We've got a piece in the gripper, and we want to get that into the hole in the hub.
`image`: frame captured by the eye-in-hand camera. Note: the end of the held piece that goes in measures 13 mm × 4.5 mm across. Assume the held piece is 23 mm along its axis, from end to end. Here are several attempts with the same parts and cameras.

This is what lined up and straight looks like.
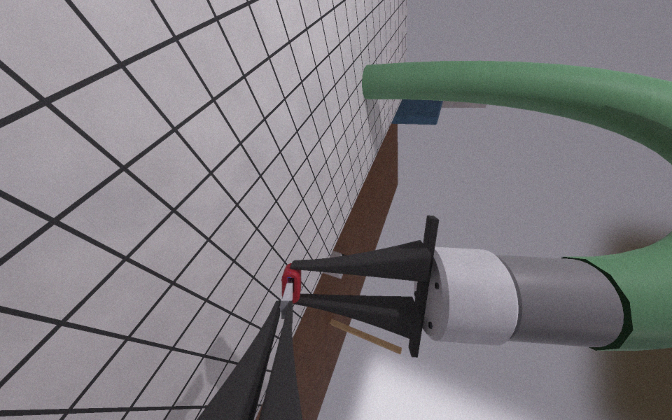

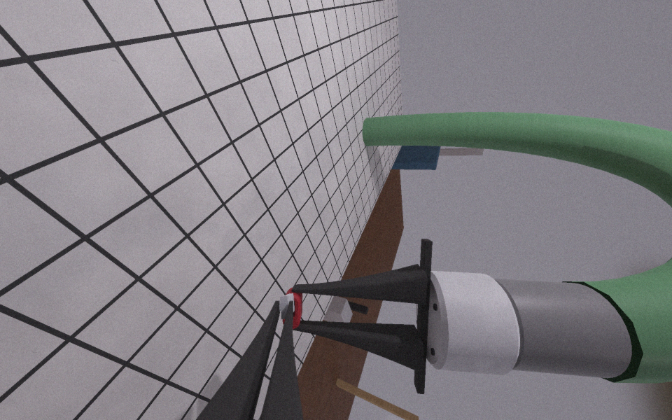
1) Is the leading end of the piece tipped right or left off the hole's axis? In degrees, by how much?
8° right

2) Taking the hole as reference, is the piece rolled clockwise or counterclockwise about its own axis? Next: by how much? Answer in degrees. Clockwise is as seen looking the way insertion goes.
9° counterclockwise
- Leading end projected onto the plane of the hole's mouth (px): [292, 297]

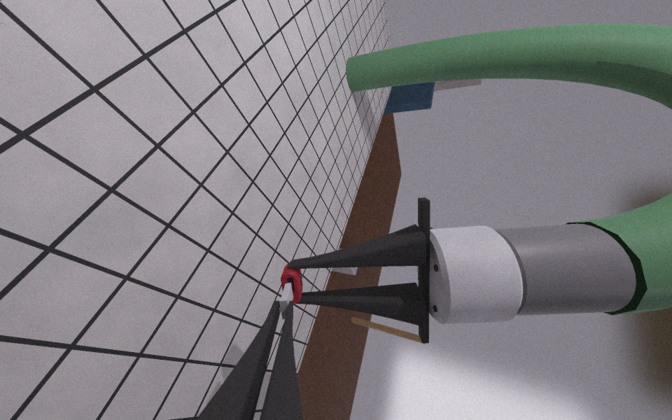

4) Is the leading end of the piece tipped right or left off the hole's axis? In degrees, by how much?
0°

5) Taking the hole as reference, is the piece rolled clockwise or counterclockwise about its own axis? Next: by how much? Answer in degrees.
0°

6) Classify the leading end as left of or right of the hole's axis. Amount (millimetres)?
0 mm
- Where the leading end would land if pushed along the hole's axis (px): [290, 285]
